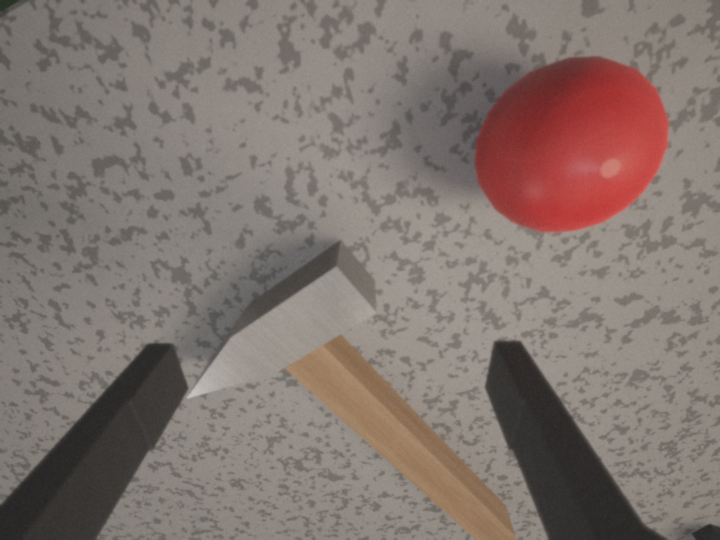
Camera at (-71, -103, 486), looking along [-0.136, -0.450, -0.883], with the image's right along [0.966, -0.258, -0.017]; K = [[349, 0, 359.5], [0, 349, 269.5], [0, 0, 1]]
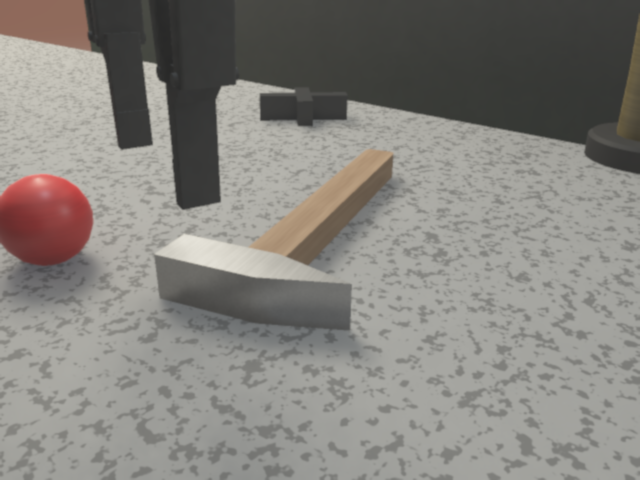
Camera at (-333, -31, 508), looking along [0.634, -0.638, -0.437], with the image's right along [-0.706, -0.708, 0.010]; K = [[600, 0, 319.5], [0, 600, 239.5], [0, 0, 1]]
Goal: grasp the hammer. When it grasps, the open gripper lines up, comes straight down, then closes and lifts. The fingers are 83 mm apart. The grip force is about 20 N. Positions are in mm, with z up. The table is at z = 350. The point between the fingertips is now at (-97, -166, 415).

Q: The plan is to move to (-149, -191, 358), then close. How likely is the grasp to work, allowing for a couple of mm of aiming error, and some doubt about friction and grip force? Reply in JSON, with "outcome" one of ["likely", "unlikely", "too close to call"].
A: {"outcome": "too close to call"}

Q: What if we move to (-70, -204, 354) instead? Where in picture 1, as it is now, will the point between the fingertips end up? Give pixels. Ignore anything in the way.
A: (423, 322)

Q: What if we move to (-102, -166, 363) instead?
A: (333, 276)

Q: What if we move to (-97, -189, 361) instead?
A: (359, 317)

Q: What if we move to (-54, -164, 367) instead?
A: (454, 250)

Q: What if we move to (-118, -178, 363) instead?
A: (304, 308)

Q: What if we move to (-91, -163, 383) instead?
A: (354, 291)

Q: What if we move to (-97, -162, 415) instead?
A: (329, 355)

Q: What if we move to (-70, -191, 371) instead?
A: (423, 320)
